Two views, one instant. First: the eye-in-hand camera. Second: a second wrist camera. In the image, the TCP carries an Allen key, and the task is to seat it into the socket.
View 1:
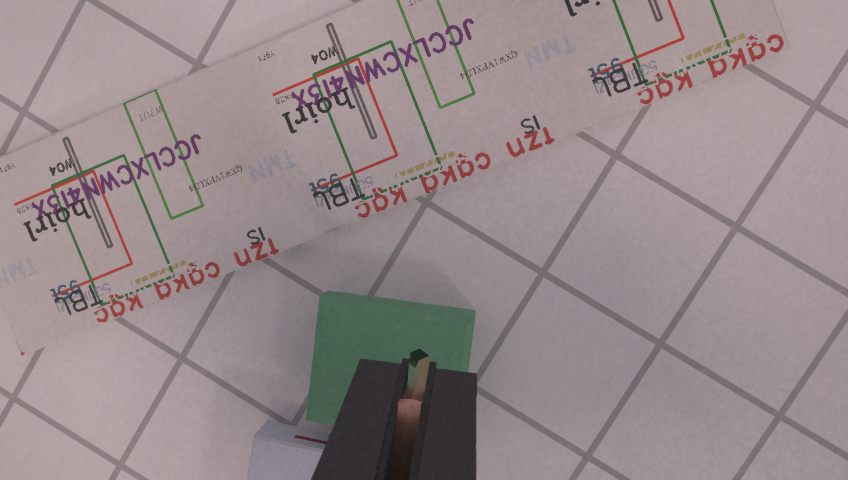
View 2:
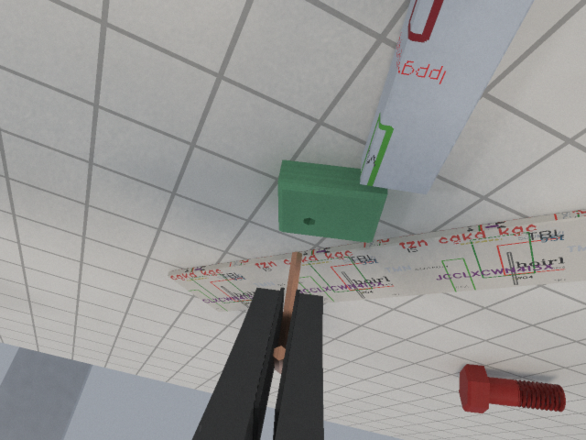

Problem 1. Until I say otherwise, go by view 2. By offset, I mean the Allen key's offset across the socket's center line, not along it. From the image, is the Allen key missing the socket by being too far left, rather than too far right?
Yes

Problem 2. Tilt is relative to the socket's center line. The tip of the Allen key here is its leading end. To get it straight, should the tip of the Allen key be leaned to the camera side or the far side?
Lean it 1.9° to the far side.

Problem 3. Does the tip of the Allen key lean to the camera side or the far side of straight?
It leans to the camera side, by 1.9°.

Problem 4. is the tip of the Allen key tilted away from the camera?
no

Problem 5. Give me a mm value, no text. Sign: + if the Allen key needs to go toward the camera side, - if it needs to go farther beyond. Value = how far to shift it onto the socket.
2
